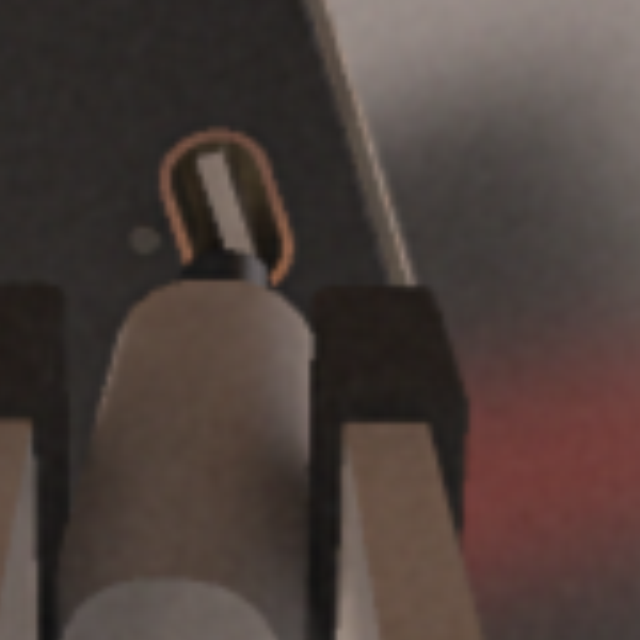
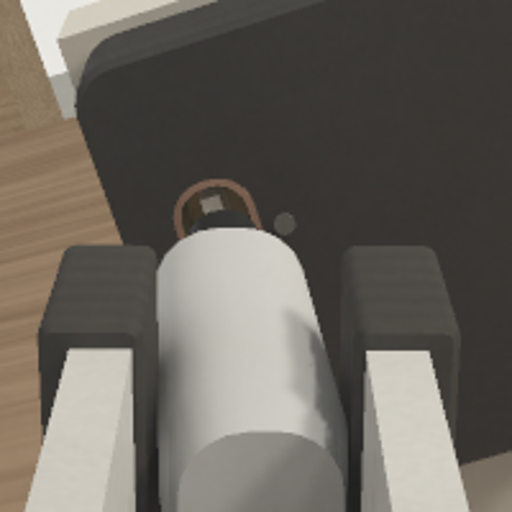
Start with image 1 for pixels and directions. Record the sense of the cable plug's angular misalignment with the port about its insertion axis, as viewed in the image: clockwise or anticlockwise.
clockwise
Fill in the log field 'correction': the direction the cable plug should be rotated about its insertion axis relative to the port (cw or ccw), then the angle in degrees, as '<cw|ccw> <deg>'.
ccw 18
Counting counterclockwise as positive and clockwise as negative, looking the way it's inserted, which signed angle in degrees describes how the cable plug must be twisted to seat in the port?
18°
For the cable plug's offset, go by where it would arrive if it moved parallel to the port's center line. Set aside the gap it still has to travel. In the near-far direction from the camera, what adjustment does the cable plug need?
Move it nearer the camera.
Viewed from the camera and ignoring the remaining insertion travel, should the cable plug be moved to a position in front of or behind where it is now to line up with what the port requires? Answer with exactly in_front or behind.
in_front
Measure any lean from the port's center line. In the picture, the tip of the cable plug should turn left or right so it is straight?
left
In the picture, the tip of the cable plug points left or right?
right
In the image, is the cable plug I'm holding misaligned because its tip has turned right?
Yes
